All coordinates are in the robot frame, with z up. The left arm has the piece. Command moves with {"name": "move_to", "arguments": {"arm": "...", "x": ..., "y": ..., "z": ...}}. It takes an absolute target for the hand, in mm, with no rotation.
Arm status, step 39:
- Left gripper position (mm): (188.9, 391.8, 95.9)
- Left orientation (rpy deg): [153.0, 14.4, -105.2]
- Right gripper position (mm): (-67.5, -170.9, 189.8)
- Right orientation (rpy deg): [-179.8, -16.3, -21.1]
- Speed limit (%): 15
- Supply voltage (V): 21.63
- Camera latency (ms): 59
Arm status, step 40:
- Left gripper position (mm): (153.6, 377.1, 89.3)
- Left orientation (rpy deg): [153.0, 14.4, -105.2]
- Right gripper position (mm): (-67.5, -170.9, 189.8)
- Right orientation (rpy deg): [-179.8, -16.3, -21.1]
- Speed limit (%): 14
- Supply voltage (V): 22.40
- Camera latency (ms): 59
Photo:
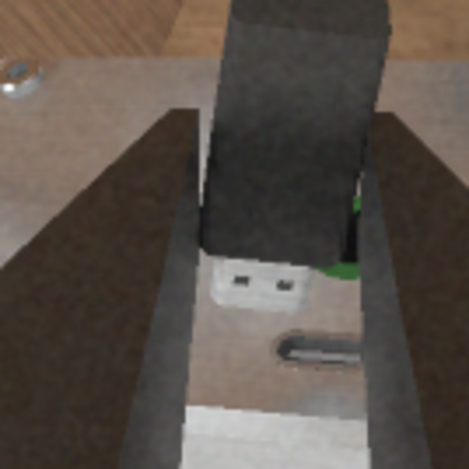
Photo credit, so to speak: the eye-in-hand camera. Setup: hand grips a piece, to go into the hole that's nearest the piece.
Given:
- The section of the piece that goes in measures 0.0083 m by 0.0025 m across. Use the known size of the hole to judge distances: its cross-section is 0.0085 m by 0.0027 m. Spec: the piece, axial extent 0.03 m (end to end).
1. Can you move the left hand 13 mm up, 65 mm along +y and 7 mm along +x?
{"name": "move_to", "arguments": {"arm": "left", "x": 160.6, "y": 442.1, "z": 102.3}}
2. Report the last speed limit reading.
14%
